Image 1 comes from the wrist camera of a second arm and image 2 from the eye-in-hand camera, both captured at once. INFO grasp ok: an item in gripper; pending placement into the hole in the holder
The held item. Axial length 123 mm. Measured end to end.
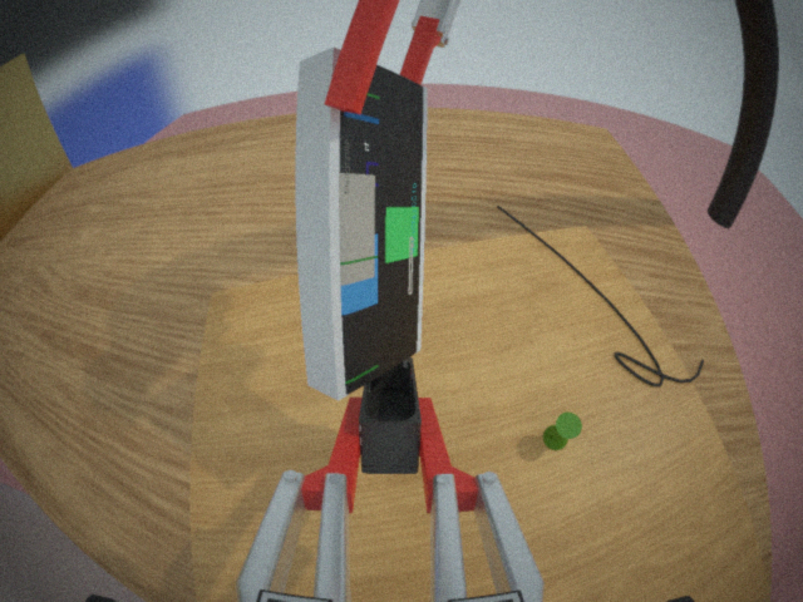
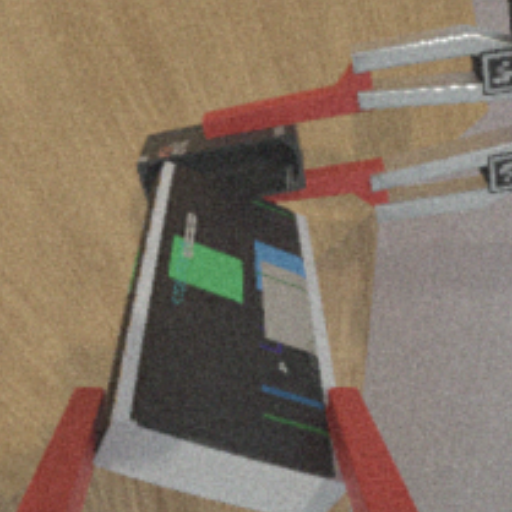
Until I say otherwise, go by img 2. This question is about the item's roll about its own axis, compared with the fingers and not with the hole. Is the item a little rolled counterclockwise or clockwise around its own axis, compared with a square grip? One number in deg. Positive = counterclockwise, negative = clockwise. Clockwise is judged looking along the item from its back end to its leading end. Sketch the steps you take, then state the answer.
Across its leading end, its midline runs from (155, 180) to (294, 234)
Square in the fingers, that would run from (150, 206) to (302, 209)
So it's rolled about 23° clockwise
Final answer: -23
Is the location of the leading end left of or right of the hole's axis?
Right
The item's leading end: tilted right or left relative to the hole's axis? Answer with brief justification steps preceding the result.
Leading end at (226, 208)
50 mm back along its center line: (224, 287)
If it were straight, that would be at (218, 287)
The difference has a component of 6.3 px right
At about 3.24 px/mm, that's 6.3 / 3.24 = 1.9 mm
Its back end leans asin(1.9 / 50) = 2° that way, so its leading end points left
Final answer: Left
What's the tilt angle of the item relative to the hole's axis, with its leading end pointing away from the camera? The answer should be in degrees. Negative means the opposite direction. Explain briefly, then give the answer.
Leading end at (226, 208)
50 mm back along its center line: (224, 287)
If it were straight, that would be at (218, 287)
The difference has a component of 1.2 px closer to the camera
At about 2.59 px/mm, that's 1.2 / 2.59 = 0.5 mm
Its back end leans asin(0.5 / 50) = 1° that way, so its leading end points farther from the camera
Final answer: 1
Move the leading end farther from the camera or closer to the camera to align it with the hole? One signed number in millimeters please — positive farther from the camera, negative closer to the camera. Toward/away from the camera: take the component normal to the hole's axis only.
-8.3
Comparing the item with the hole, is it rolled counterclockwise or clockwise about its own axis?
Clockwise
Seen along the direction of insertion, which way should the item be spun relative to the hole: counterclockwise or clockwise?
It should be spun counterclockwise.
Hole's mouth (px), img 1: (390, 384)
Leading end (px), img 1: (370, 366)
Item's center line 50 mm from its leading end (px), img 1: (368, 254)
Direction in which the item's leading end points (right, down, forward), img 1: [-0.02, 0.96, 0.29]
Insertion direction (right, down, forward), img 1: [-0.02, 0.97, 0.26]
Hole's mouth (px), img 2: (221, 175)
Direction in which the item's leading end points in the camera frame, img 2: [-0.02, -0.47, 0.88]
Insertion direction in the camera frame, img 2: [0.02, -0.47, 0.88]
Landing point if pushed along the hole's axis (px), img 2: (227, 196)
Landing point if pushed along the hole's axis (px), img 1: (370, 384)
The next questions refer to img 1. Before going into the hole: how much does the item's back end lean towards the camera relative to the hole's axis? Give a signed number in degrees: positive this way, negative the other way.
2
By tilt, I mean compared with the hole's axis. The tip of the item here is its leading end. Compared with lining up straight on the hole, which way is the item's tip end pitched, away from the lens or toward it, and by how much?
Away from the lens, 2°
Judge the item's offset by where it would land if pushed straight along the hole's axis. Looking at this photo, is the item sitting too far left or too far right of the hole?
It's sitting too far left.
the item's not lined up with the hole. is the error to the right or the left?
to the left
